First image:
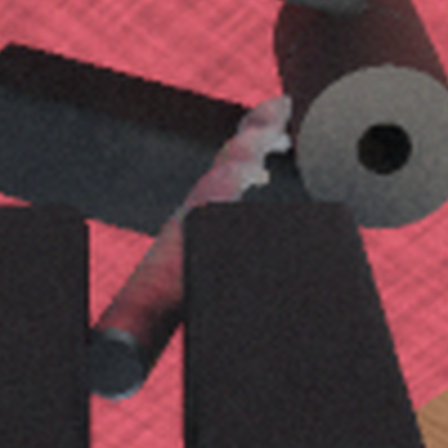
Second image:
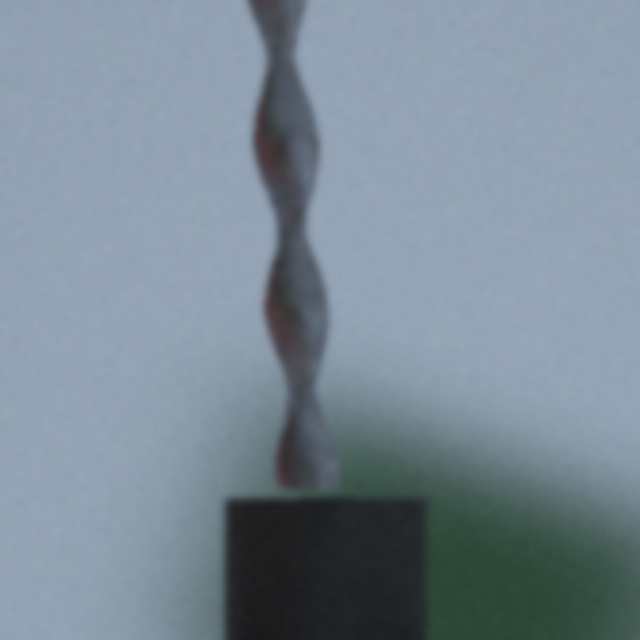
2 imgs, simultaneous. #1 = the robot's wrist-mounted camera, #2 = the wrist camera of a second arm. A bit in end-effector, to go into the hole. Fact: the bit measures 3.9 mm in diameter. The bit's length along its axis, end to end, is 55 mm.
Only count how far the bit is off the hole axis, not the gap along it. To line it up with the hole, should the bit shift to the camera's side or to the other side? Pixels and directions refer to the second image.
the other side
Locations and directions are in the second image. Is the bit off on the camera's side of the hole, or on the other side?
the camera's side
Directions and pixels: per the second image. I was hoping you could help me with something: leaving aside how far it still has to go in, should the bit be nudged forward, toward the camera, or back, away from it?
back
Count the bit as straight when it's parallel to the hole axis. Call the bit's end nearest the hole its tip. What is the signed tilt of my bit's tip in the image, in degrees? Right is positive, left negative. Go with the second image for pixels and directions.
3°
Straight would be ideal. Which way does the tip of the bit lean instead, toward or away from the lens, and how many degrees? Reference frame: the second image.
Away from the lens, 14°
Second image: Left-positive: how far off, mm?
1.2 mm
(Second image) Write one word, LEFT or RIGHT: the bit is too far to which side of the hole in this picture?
LEFT
